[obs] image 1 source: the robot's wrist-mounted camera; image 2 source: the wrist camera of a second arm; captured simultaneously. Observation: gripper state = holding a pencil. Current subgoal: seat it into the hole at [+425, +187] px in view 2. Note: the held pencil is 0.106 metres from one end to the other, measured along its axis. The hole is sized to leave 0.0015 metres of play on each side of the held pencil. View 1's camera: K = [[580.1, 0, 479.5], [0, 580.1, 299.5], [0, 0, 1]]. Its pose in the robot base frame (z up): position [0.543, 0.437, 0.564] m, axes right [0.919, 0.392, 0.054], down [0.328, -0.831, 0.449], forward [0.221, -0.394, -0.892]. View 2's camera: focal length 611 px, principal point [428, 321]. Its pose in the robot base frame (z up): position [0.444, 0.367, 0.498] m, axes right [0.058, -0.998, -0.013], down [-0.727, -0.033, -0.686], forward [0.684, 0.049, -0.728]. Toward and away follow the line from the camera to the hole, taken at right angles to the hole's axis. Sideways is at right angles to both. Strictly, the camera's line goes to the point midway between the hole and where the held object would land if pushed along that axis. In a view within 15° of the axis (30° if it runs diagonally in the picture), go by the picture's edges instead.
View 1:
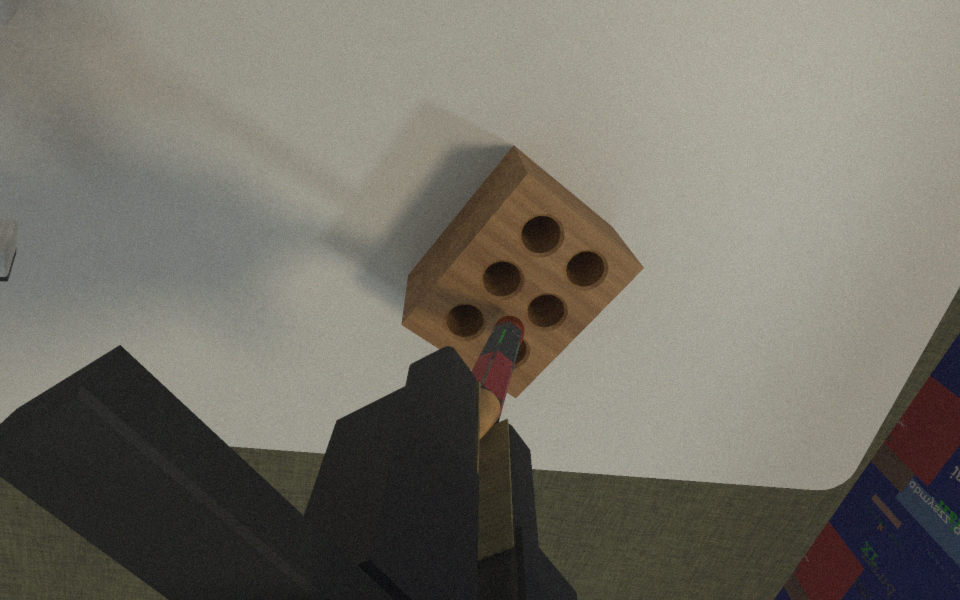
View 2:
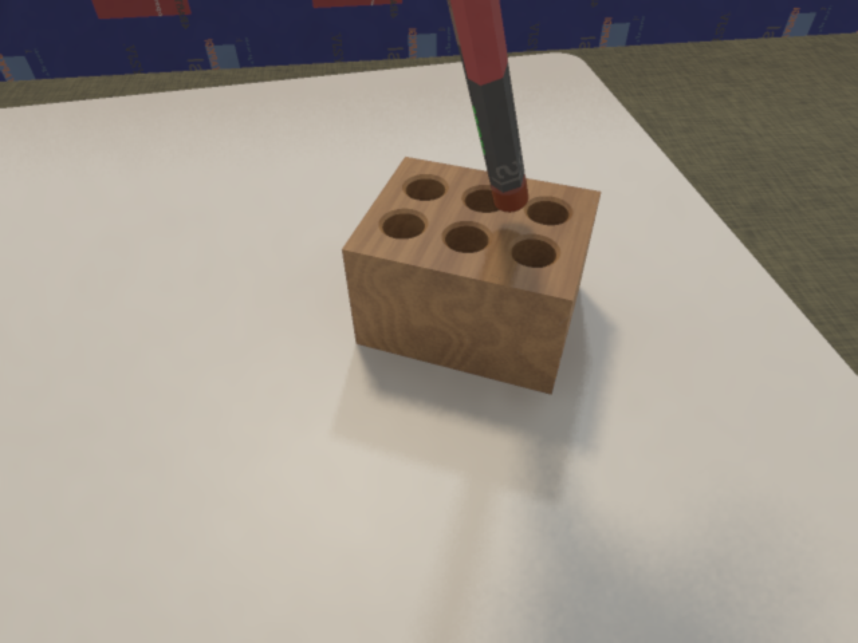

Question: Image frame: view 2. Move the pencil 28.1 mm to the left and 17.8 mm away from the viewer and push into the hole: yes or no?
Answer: No. Tilt the pencil's back end 12 degrees to the right and 17 degrees away from the viewer, pivoting on its leading end. Then make that move, and guide it straight in.
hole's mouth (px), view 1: [585, 270]
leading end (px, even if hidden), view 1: [509, 329]
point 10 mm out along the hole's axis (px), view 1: [592, 282]
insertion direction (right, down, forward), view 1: [-0.05, -0.45, 0.89]
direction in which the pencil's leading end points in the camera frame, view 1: [0.13, -0.16, 0.98]
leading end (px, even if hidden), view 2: [511, 200]
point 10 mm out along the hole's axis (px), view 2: [424, 161]
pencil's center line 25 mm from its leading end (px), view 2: [501, 144]
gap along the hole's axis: 8.1 mm
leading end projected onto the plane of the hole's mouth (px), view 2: [509, 221]
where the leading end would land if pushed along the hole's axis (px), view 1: [507, 318]

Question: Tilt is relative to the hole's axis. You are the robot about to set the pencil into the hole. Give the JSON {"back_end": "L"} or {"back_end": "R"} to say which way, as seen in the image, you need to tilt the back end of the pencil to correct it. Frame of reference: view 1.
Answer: {"back_end": "R"}
